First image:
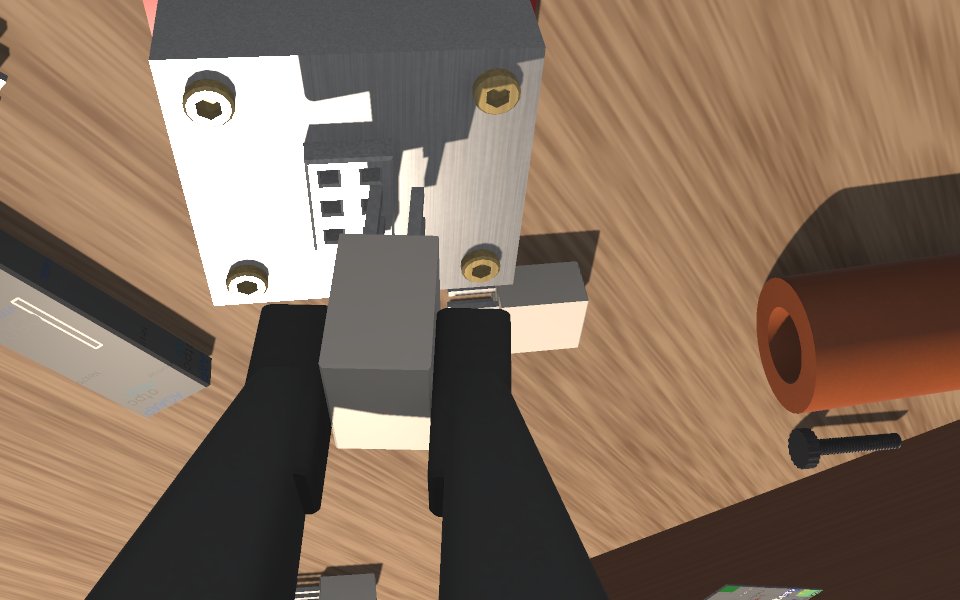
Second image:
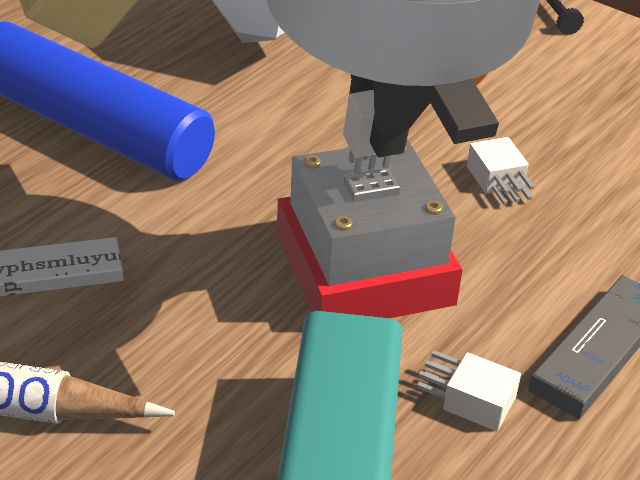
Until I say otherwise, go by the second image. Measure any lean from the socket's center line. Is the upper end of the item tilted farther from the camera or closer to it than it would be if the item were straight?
closer
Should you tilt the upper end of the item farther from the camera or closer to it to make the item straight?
farther
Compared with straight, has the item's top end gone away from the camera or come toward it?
Toward
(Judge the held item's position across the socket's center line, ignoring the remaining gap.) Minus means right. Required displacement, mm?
-2 mm
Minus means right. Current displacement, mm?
2 mm
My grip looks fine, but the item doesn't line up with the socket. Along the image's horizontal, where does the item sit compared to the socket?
To the left of it.
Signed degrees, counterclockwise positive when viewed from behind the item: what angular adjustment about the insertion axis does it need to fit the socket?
-2
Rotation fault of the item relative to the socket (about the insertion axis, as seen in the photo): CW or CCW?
CCW
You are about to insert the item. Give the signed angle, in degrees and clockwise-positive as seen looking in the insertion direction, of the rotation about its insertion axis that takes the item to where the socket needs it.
+2°
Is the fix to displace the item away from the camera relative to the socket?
No
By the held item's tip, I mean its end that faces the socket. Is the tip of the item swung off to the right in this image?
No.
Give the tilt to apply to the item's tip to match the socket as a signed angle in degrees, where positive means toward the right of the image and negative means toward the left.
+4°
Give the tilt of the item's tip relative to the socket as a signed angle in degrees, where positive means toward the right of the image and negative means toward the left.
-4°
